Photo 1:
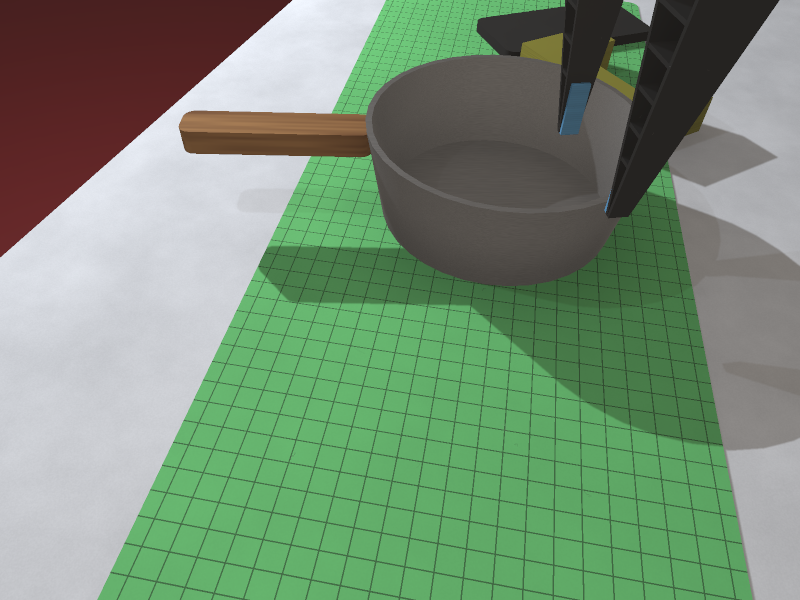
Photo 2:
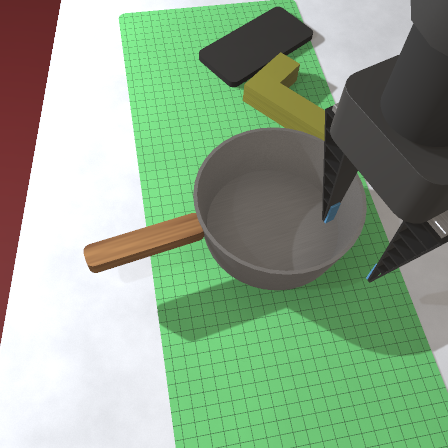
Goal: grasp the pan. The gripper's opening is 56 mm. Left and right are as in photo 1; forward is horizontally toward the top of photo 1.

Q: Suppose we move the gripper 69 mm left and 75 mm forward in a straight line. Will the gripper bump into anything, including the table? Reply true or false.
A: false
